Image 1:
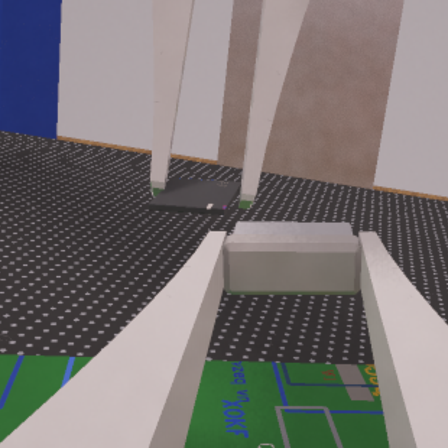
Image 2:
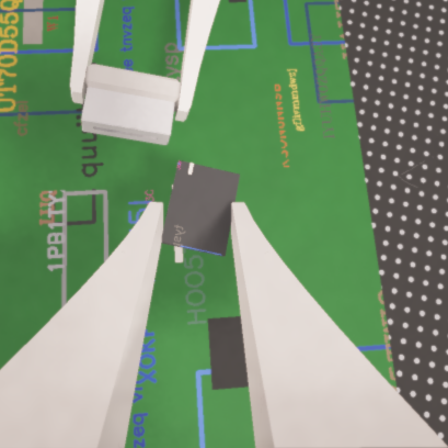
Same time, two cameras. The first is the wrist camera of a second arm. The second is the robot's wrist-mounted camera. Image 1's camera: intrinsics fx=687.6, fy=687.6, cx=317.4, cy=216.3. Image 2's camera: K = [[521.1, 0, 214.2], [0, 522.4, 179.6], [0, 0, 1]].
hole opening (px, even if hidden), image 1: [293, 240]
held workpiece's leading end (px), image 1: [186, 209]
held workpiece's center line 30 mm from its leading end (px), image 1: [207, 184]
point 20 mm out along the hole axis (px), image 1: [294, 219]
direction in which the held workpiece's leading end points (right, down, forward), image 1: [-0.06, 0.31, -0.95]
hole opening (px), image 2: [125, 133]
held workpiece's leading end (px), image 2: [209, 167]
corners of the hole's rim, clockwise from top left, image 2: [93, 126], [157, 137], [156, 139], [93, 129]
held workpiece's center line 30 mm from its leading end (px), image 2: [193, 244]
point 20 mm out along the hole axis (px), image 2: [117, 182]
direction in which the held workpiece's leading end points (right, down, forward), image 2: [0.18, -0.93, 0.32]
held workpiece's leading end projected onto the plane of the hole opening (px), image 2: [212, 141]
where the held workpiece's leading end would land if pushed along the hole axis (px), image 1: [180, 220]
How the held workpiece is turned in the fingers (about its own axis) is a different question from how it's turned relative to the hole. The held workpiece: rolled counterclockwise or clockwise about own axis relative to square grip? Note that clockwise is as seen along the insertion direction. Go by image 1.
clockwise
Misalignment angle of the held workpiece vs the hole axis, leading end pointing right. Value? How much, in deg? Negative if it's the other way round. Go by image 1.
-5
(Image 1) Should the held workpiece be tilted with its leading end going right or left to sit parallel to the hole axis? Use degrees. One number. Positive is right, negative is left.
5
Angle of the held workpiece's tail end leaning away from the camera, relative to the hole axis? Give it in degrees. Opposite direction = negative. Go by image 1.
-1
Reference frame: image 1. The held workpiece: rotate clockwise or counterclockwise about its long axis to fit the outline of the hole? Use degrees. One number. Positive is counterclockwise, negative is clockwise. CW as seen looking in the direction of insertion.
-2
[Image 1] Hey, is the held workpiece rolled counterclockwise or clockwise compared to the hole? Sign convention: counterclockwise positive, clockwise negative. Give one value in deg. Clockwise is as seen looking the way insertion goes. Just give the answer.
2
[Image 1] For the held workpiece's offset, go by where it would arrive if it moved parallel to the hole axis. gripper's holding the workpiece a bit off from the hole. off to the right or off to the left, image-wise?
to the left
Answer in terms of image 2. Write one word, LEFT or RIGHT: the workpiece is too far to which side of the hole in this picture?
RIGHT
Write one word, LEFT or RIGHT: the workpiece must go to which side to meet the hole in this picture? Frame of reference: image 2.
LEFT
